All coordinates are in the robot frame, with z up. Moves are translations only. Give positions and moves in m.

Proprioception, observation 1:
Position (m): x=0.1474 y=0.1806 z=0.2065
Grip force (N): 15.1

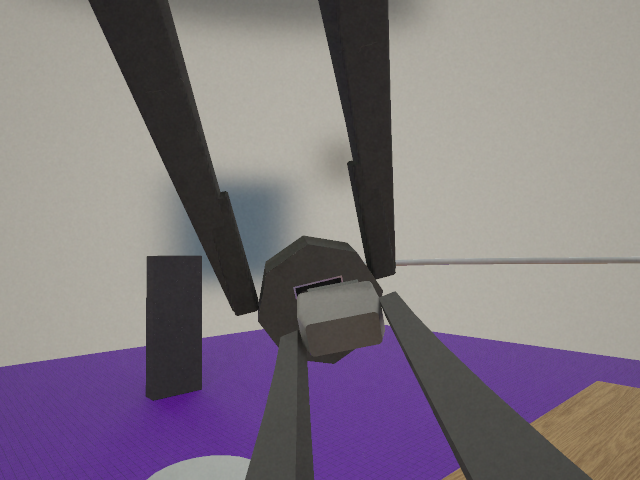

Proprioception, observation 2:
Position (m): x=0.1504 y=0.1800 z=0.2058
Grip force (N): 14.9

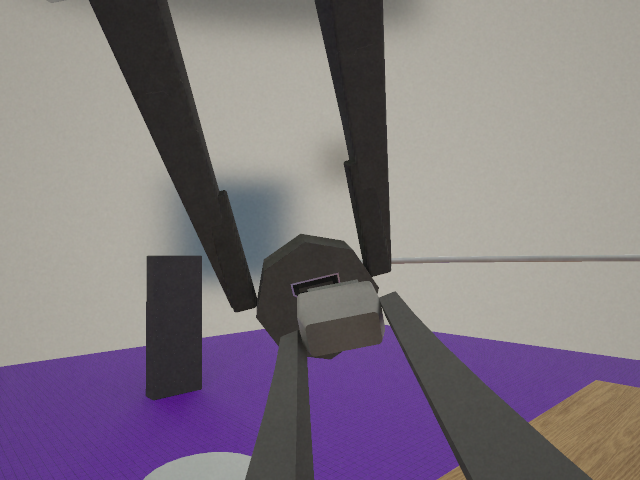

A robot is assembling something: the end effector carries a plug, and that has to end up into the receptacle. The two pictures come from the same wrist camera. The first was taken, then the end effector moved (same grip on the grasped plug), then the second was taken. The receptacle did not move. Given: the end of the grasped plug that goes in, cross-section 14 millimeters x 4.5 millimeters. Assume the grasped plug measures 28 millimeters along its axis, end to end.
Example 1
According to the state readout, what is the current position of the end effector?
x=0.1504 y=0.1800 z=0.2058
